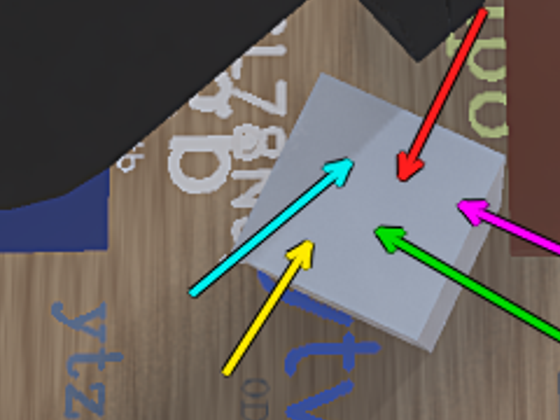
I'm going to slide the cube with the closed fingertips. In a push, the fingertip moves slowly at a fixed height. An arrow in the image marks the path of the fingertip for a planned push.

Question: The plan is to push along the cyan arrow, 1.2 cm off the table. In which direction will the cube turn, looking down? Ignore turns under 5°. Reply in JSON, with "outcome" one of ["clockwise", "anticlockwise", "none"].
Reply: {"outcome": "clockwise"}
